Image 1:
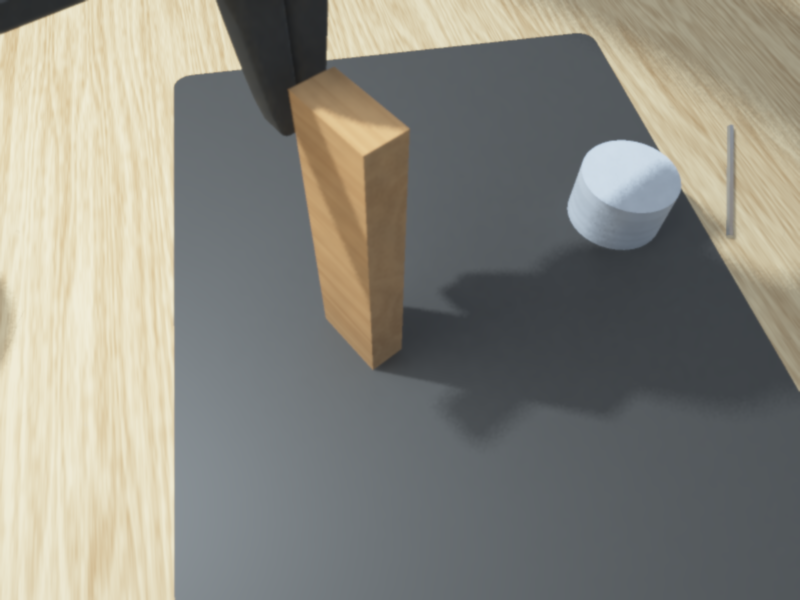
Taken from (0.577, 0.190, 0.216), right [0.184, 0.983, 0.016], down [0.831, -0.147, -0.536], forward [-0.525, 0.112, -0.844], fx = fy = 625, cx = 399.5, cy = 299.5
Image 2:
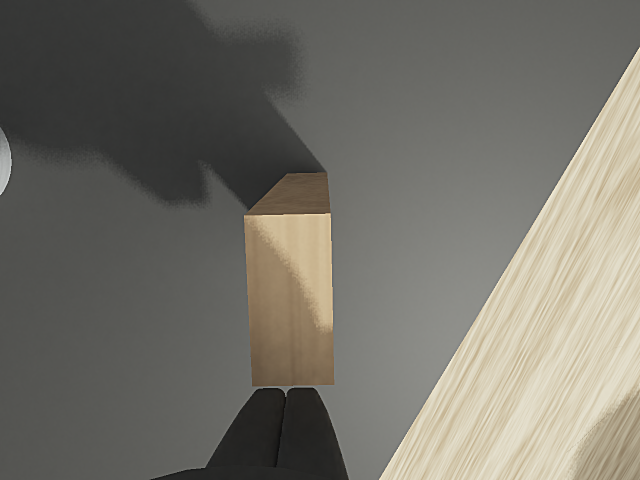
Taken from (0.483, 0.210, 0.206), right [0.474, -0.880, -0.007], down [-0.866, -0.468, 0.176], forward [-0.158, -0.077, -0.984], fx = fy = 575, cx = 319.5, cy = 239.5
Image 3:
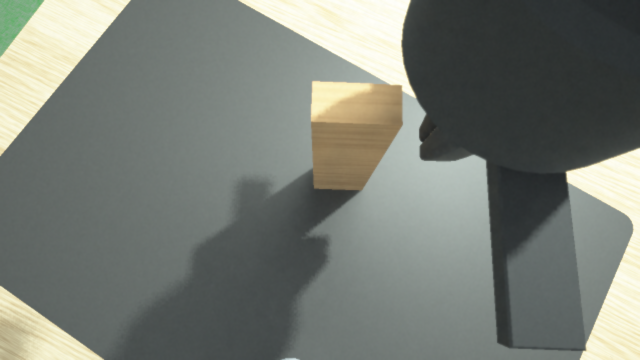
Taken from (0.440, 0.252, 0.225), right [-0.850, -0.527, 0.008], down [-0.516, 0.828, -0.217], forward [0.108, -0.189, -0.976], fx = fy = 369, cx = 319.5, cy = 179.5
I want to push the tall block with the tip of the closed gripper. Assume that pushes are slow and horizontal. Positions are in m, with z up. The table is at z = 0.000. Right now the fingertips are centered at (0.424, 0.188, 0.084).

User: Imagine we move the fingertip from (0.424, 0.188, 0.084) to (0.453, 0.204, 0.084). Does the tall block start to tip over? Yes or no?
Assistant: Yes
